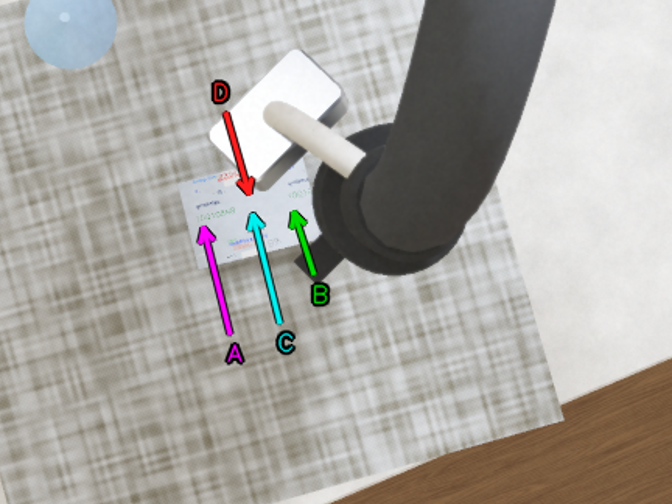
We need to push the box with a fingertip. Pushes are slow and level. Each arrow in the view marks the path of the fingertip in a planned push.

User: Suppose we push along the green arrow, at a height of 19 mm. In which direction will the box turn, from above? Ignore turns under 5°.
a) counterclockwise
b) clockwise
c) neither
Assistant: a
